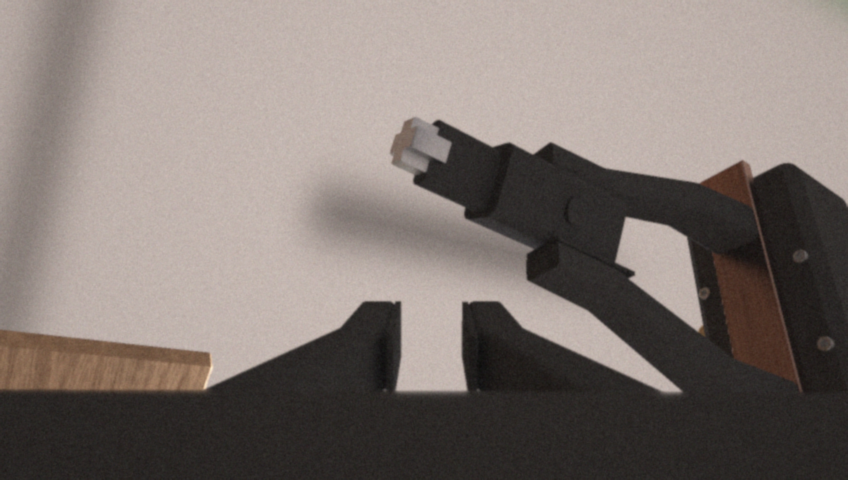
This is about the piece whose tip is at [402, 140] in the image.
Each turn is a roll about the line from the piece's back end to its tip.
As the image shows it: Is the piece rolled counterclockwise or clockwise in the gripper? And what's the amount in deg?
Clockwise, 23°
